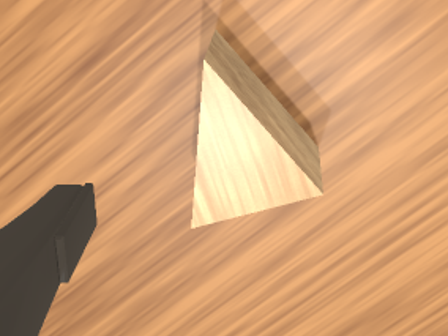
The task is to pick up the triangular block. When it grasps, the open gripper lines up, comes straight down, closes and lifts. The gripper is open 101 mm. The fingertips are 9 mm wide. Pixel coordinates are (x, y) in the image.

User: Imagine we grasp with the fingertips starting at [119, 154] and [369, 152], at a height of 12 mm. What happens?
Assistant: It's held firmly, and lifts cleanly.
